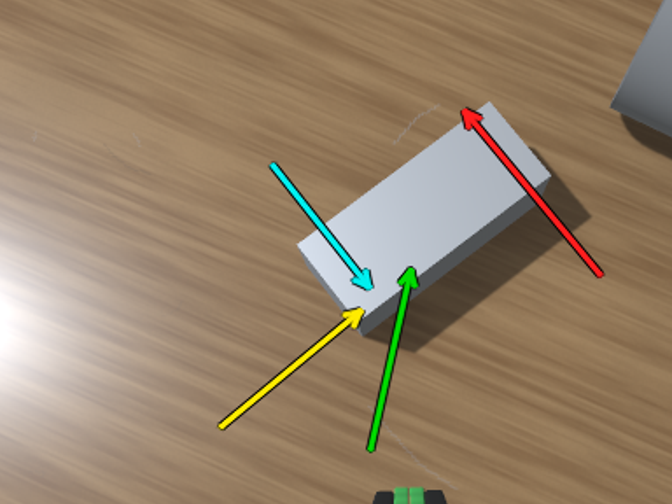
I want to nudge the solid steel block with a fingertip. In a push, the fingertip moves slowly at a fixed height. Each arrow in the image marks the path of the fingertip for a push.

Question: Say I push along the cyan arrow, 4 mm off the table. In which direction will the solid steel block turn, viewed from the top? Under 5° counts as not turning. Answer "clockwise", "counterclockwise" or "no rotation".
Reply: counterclockwise

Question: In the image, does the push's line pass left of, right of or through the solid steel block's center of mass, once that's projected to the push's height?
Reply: Left of it

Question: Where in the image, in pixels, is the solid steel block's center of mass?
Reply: (423, 222)

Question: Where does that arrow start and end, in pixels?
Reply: From (273, 165) to (368, 286)
